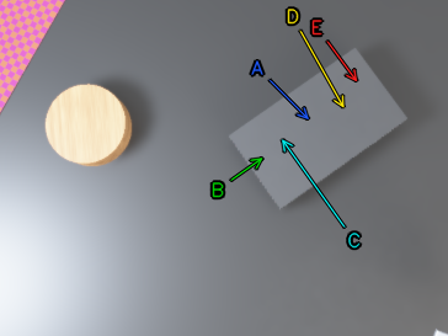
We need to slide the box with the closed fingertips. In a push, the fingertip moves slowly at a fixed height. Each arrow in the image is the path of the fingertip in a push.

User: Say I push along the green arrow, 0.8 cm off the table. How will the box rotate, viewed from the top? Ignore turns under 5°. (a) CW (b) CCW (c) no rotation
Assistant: c
